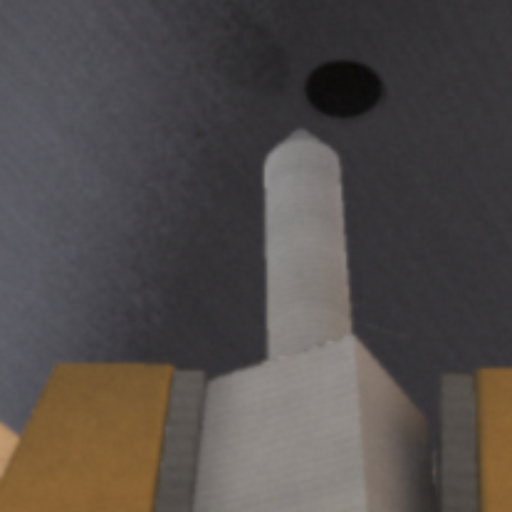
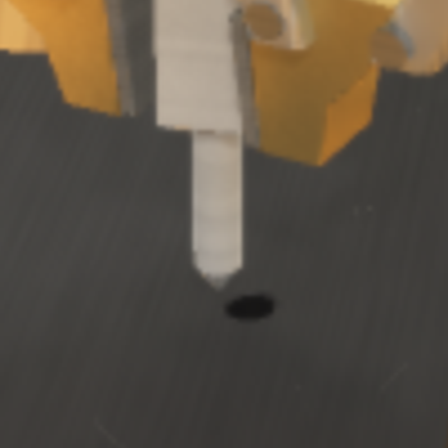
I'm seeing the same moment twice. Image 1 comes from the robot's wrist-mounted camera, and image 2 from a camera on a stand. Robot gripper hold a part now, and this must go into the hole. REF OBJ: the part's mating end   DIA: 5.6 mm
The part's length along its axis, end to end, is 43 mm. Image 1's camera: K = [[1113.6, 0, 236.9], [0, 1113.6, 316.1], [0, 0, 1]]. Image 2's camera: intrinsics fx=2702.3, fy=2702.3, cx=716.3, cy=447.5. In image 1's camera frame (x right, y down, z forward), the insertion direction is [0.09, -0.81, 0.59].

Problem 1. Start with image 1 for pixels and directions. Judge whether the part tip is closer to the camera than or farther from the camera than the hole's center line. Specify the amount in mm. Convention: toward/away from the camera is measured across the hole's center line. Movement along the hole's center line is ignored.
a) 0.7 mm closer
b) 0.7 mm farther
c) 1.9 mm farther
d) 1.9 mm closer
c
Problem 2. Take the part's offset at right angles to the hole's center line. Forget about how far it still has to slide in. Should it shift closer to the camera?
Yes
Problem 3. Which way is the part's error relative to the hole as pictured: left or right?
Left
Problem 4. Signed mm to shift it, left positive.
-3.0 mm
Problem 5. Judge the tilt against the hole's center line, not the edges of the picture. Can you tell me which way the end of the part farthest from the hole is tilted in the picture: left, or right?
Right
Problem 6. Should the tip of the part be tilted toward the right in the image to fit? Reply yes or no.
yes
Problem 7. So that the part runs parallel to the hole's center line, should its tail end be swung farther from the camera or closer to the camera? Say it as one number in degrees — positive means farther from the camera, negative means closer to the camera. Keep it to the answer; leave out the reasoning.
0.4
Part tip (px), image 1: (300, 134)
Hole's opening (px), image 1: (342, 93)
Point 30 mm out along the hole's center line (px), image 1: (324, 429)
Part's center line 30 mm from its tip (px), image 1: (316, 479)
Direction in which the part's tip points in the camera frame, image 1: [0.00, -0.80, 0.59]
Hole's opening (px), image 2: (250, 305)
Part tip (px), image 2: (218, 285)
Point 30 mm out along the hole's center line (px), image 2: (229, 78)
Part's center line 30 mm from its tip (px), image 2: (215, 62)
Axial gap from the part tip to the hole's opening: 2.8 mm
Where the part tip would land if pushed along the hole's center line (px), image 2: (220, 305)
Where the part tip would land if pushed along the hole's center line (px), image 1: (302, 110)
